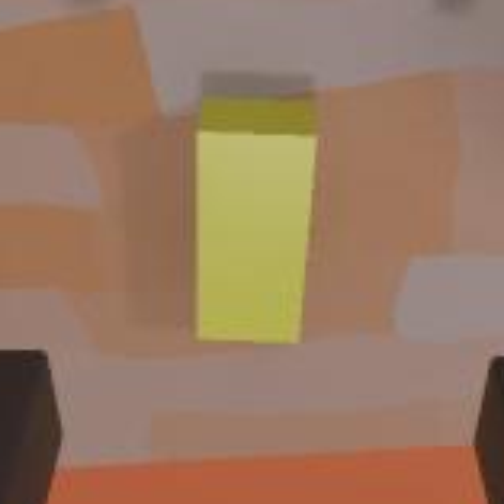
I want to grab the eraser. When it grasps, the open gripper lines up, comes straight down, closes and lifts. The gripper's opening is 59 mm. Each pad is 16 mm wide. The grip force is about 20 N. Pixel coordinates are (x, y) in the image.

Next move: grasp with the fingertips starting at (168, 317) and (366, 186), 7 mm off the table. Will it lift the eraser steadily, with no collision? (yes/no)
yes
